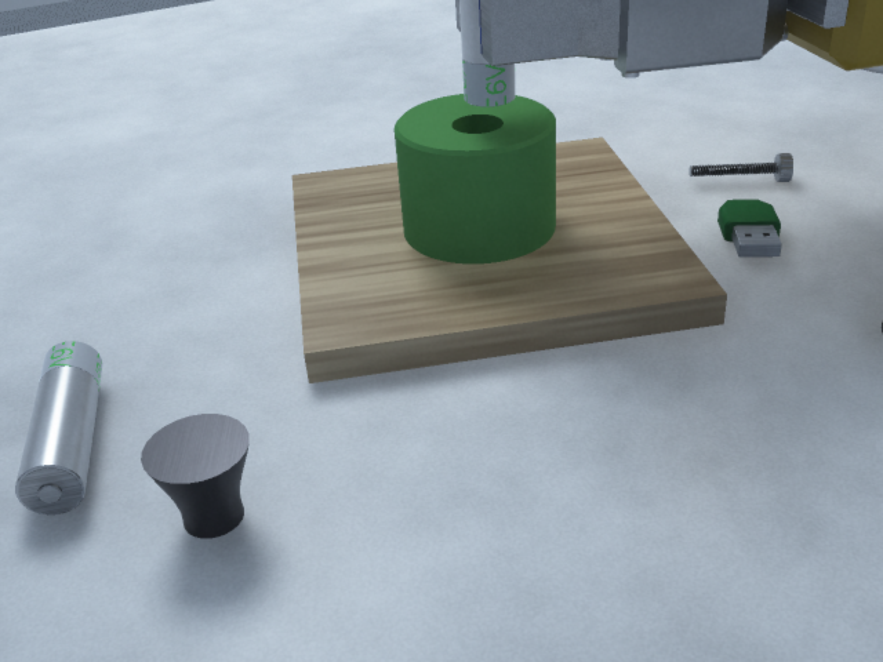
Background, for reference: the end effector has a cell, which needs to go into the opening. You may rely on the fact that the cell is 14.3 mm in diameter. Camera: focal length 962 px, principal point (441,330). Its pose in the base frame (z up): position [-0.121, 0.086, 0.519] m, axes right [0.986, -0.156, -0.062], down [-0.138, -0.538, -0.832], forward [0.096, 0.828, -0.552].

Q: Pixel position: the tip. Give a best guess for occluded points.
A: (489,98)
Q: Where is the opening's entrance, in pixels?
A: (477,123)
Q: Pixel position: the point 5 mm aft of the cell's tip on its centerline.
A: (489,80)
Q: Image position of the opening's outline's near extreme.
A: (477,133)
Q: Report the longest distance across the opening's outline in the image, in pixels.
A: 52
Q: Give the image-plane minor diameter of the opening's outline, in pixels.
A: 19
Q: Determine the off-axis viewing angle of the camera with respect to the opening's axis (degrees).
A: 68.5
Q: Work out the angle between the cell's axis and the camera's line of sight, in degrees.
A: 69.9
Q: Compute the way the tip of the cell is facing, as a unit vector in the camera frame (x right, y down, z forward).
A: [0.06, 0.83, 0.55]
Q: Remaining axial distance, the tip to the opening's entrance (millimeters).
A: 7.7 mm
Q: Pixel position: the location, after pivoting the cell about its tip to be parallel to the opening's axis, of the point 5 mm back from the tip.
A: (489,80)
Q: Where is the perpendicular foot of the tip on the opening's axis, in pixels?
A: (476,97)
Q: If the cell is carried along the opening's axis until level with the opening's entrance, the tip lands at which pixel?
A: (490,124)
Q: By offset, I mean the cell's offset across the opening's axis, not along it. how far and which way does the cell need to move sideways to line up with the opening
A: 3.8 mm left
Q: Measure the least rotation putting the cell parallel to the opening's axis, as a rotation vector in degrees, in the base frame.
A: [0, 0, 0]
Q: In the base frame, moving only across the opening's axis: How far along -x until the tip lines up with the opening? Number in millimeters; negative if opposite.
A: 3.5
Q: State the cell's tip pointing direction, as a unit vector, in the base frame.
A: [0.00, 0.00, -1.00]
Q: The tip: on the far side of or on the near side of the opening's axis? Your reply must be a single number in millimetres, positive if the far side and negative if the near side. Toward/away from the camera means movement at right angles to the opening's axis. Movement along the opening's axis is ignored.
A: -1.2
